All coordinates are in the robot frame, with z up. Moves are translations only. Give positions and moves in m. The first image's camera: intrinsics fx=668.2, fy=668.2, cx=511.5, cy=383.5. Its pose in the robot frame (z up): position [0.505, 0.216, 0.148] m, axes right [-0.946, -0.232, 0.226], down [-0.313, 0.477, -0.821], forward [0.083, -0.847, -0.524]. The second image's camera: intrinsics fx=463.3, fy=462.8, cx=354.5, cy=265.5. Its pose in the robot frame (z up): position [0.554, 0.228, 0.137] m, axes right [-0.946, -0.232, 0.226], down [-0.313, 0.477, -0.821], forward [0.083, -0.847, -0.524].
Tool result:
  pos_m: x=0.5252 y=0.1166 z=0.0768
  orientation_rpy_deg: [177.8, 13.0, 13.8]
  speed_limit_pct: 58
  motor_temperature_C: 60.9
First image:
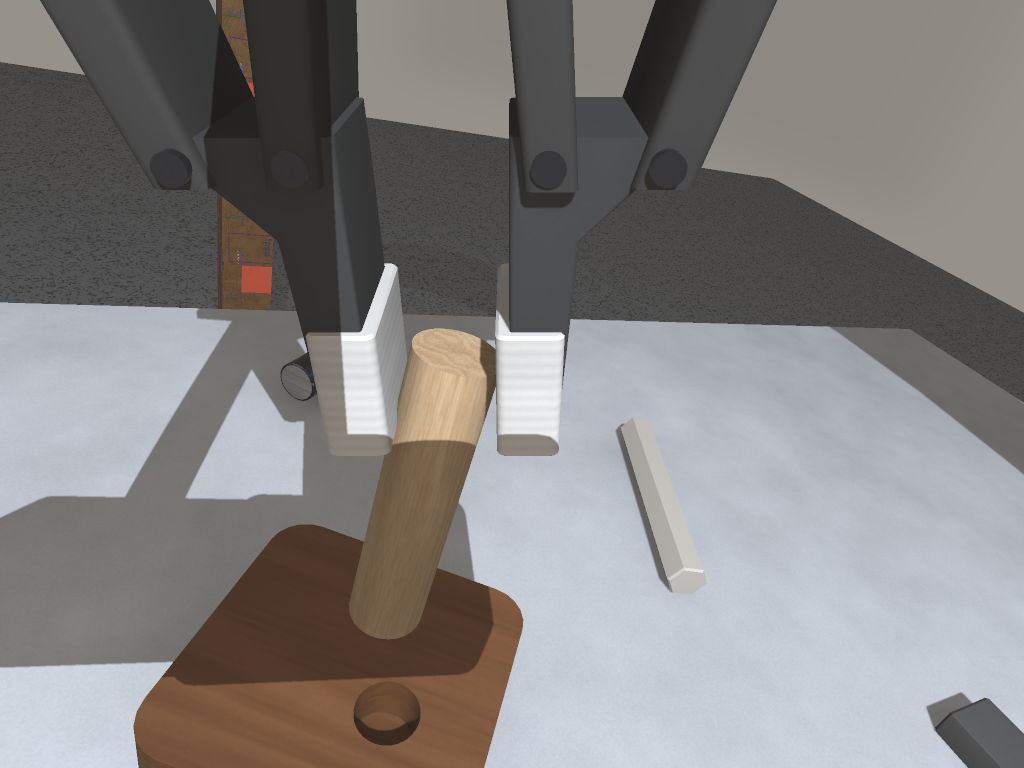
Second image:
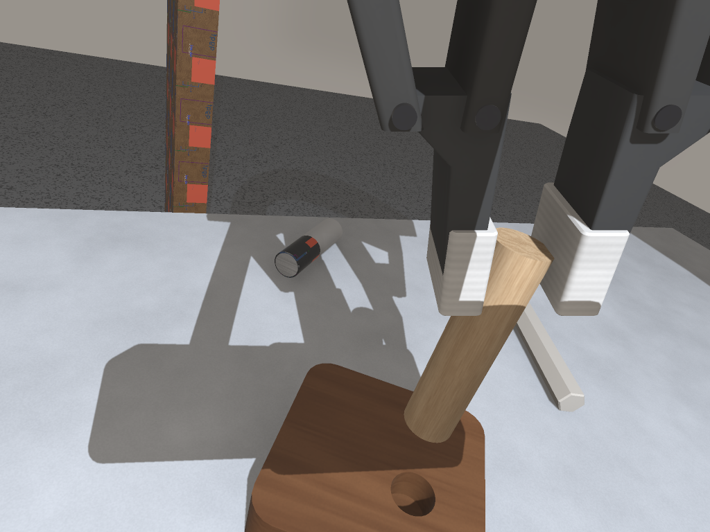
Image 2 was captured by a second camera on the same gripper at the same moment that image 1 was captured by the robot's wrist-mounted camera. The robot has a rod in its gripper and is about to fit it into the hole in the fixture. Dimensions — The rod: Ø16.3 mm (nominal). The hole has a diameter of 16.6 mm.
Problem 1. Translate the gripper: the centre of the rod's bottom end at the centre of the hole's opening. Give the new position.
x=0.5193 y=0.1183 z=0.0419
